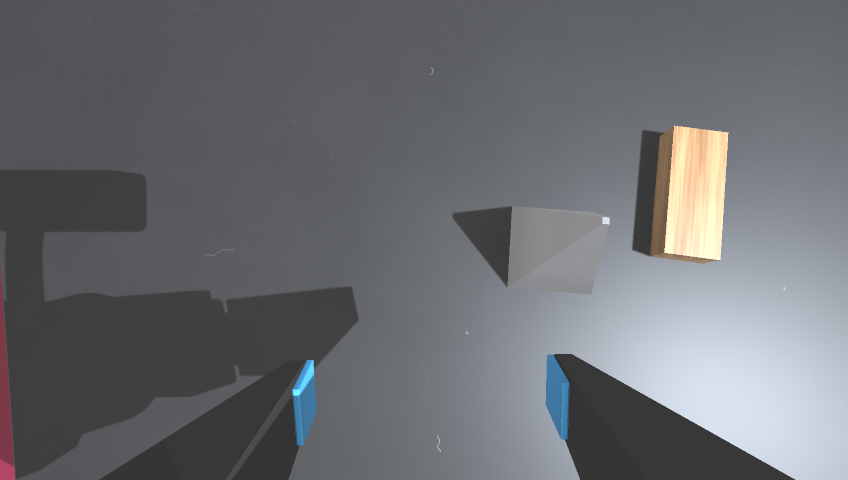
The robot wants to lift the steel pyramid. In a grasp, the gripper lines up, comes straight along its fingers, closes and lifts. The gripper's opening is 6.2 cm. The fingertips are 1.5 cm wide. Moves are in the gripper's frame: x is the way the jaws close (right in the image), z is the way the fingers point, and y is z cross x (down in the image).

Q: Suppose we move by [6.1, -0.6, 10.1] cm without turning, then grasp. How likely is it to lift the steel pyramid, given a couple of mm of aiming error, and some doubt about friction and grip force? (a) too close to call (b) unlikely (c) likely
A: c

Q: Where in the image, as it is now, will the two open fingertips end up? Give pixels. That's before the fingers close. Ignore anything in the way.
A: [493, 263] and [631, 259]

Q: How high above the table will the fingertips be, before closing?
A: 3.1 cm
